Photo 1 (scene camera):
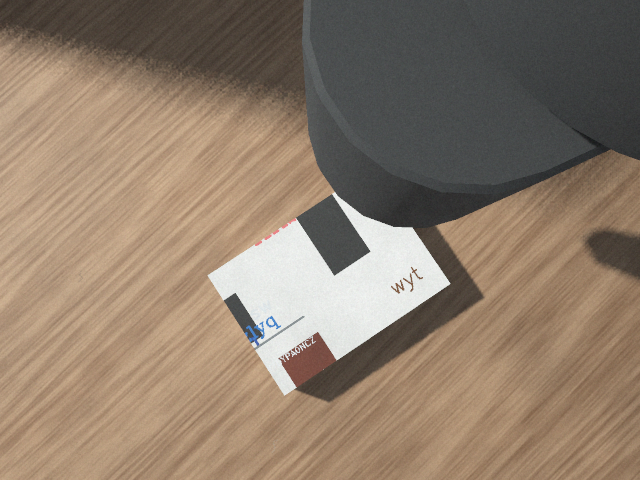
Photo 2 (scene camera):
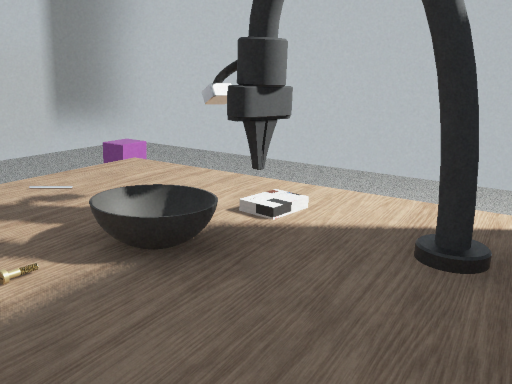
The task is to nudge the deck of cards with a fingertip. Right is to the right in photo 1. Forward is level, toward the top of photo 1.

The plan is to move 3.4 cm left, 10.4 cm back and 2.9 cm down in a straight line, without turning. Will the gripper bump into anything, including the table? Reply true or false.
false
